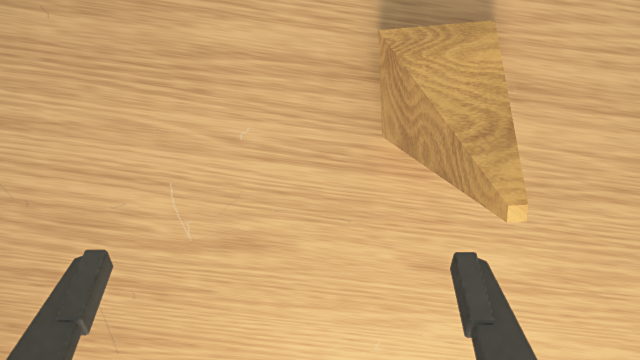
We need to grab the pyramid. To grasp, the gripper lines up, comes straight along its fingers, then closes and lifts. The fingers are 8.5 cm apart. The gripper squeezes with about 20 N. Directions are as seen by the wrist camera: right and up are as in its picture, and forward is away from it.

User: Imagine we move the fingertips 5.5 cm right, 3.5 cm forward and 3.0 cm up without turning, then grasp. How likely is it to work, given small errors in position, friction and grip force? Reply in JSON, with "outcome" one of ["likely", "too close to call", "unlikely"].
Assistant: {"outcome": "too close to call"}
